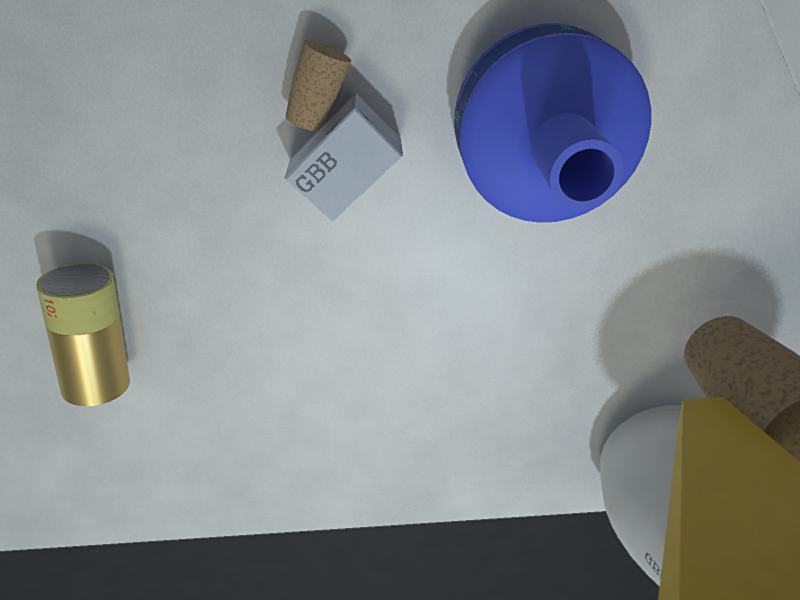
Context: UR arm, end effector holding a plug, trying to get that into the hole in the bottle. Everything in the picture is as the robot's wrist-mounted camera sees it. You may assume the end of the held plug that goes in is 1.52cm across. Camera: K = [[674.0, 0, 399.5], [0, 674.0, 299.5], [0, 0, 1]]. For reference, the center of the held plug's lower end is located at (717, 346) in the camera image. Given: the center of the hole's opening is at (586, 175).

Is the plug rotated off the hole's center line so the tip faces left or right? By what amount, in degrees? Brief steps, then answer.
Tip at (717, 346)
20 mm back along its center line: (789, 417)
If it were straight, that would be at (777, 424)
The difference has a component of 10.3 px right
At about 6.61 px/mm, that's 10.3 / 6.61 = 1.6 mm
Its tail end leans asin(1.6 / 20) = 5° that way, so its tip points left
Answer: 5° left
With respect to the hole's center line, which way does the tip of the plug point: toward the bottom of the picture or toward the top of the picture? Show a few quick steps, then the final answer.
Tip at (717, 346)
20 mm back along its center line: (789, 417)
If it were straight, that would be at (777, 424)
The difference has a component of 6.2 px toward the top of the picture
At about 5.52 px/mm, that's 6.2 / 5.52 = 1.1 mm
Its tail end leans asin(1.1 / 20) = 3° that way, so its tip points toward the bottom of the picture
Answer: down
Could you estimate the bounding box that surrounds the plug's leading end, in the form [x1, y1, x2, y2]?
[684, 316, 751, 375]
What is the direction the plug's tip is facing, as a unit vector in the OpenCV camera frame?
[-0.12, -0.46, 0.88]
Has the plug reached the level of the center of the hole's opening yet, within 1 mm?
no
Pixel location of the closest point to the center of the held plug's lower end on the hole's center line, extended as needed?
(717, 346)
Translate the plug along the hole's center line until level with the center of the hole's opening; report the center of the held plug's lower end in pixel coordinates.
(586, 175)
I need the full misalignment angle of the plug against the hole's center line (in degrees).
6
